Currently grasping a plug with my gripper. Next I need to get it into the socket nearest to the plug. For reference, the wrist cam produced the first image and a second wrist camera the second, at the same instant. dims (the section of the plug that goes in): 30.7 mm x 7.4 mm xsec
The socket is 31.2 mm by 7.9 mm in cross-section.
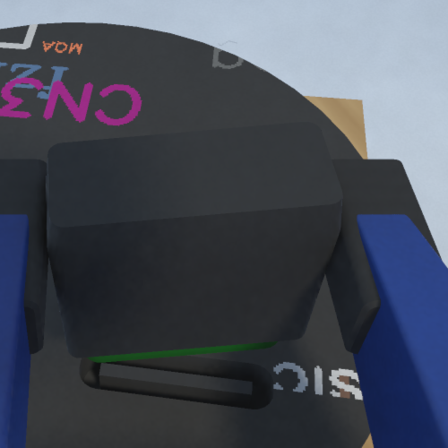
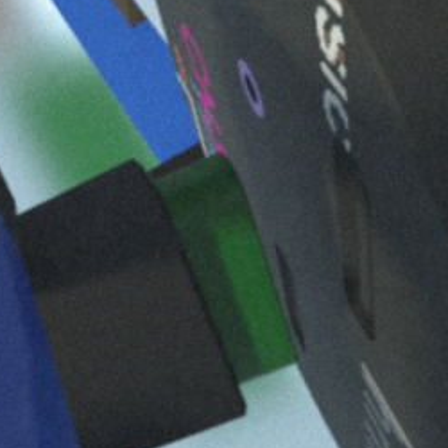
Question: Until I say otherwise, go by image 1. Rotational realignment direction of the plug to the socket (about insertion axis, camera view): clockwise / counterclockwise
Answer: clockwise
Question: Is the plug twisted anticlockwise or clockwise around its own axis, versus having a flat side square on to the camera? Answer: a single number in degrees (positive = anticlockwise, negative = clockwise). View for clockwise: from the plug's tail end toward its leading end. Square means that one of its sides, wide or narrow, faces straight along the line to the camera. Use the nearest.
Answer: +11
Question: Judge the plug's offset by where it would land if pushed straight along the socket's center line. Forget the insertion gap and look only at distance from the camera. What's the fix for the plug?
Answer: Move it toward the camera.
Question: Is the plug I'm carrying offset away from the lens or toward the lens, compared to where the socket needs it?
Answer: It's offset away from the lens.
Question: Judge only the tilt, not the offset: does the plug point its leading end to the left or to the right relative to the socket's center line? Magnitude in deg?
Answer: 1 degree right
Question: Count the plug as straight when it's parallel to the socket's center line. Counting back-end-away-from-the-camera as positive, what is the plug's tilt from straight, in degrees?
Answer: -2 degrees
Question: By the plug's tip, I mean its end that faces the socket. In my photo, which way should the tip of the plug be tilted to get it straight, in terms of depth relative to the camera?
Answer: Toward the camera
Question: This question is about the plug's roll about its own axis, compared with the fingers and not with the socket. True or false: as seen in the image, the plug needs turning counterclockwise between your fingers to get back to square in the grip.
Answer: False
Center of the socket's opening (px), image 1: (175, 376)
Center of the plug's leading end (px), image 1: (179, 334)
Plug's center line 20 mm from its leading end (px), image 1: (184, 263)
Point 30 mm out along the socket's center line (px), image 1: (183, 270)
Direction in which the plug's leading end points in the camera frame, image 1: [0.06, 0.61, 0.79]
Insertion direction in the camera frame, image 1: [0.04, 0.63, 0.77]
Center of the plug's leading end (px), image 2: (262, 265)
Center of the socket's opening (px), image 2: (355, 251)
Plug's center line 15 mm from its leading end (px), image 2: (135, 319)
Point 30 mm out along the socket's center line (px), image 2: (90, 353)
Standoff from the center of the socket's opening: 8.8 mm
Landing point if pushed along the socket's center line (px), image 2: (343, 233)
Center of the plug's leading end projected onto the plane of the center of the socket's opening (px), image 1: (177, 361)
